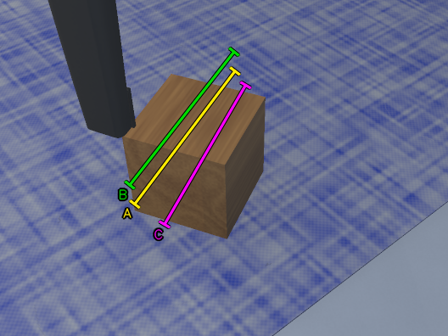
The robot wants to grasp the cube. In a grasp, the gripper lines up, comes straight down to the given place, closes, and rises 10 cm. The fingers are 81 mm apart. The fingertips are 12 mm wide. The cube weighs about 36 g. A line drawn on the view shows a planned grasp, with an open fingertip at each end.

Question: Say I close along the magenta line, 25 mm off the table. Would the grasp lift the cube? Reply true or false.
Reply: true
